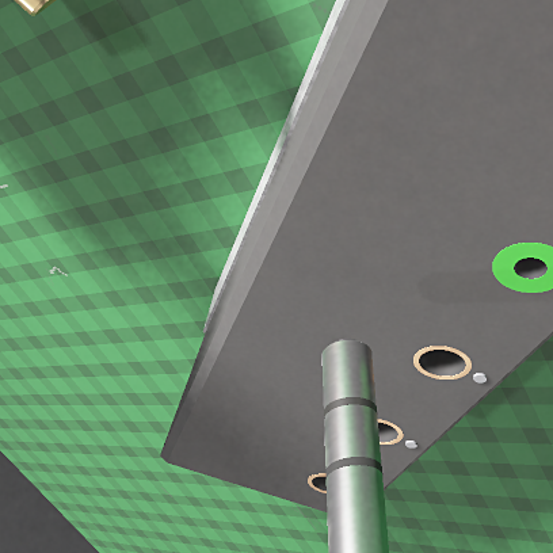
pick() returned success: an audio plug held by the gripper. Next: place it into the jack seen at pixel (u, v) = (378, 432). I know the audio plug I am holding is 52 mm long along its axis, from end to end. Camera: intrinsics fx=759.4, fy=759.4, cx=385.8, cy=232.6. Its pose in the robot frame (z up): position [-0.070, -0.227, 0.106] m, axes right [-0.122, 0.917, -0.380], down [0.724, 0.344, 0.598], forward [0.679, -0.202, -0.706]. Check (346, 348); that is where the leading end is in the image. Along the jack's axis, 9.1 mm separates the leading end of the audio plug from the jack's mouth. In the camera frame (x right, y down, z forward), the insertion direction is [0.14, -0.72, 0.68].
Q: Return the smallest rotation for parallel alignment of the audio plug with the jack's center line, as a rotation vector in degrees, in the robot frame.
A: [13, 1, -1]

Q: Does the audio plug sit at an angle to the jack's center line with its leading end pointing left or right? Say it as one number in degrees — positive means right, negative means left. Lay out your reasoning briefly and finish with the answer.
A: Leading end at (346, 348)
20 mm back along its center line: (355, 499)
If it were straight, that would be at (314, 498)
The difference has a component of 40.6 px right
At about 9.1 px/mm, that's 40.6 / 9.1 = 4.5 mm
Its tail end leans asin(4.5 / 20) = 13° that way, so its leading end points left
Final answer: -13

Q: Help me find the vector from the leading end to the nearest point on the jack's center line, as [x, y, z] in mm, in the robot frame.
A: [36.9, 5.7, -4.5]

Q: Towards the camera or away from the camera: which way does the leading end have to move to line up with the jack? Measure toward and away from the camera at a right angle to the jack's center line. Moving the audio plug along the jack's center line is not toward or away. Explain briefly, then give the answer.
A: Leading end at (346, 348), jack at (378, 432)
Gap along the axis ≈ 9.1 mm
Pushed straight in, it lands at (358, 293)
Its miss has a component of 131.1 px towards the camera
Scale that way ≈ 3.54 px/mm
Offset = 131.1 / 3.54 = 37.0 mm
Final answer: away
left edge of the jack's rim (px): (358, 428)
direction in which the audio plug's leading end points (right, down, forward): [-0.09, -0.73, 0.68]
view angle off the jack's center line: 62 degrees
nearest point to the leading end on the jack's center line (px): (369, 482)
